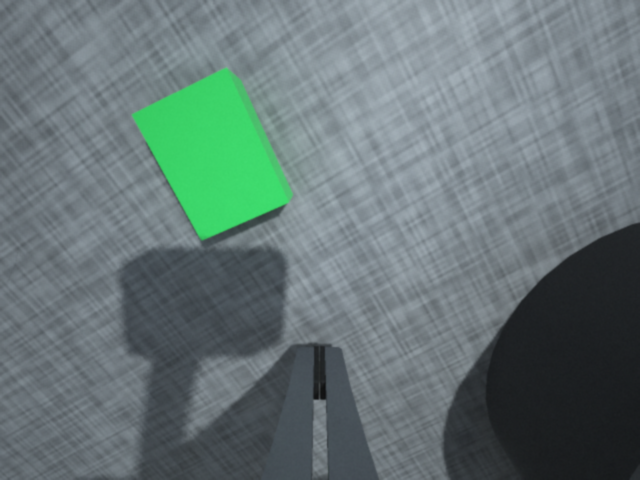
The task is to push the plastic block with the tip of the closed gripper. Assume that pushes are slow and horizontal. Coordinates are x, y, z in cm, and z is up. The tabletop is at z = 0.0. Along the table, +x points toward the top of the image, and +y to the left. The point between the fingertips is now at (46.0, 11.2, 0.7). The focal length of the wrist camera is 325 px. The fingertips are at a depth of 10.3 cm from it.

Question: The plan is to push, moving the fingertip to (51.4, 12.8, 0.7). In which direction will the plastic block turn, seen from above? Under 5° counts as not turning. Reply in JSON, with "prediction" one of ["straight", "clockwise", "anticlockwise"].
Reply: {"prediction": "anticlockwise"}

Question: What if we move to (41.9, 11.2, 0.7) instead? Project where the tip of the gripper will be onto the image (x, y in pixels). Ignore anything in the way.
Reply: (319, 455)

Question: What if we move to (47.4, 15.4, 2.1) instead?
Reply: (161, 340)

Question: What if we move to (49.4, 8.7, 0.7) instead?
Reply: (407, 250)

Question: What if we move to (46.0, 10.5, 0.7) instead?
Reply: (342, 353)

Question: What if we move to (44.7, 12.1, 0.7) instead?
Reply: (290, 386)
